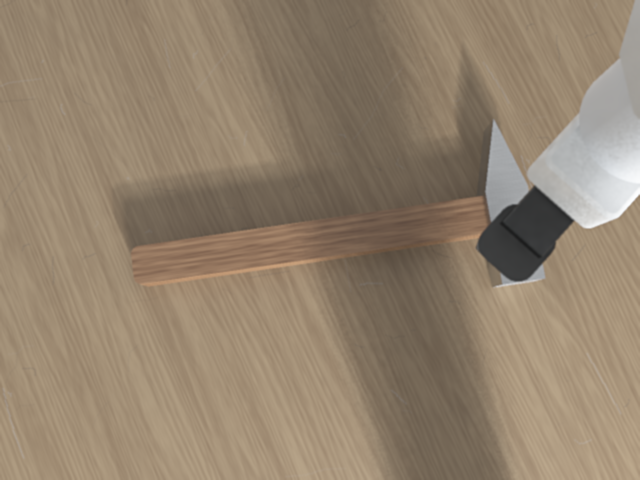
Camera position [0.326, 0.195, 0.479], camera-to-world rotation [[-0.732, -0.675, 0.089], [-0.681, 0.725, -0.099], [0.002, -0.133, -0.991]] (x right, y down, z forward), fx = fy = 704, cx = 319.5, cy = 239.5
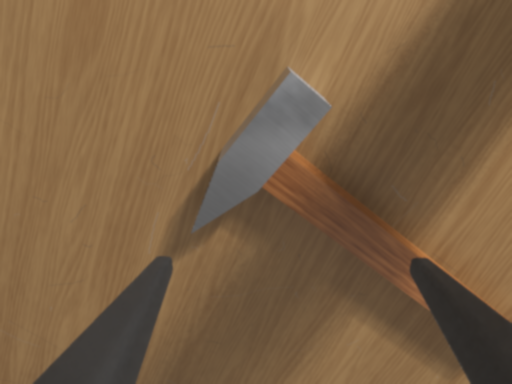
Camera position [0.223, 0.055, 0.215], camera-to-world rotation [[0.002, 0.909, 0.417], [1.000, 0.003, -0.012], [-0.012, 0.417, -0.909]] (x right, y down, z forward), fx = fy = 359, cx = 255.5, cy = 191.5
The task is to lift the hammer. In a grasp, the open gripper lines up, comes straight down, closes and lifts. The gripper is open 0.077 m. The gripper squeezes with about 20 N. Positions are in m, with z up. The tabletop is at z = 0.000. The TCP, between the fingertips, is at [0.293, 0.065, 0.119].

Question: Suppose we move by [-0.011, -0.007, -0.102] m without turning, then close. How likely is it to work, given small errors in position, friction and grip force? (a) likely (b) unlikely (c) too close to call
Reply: c
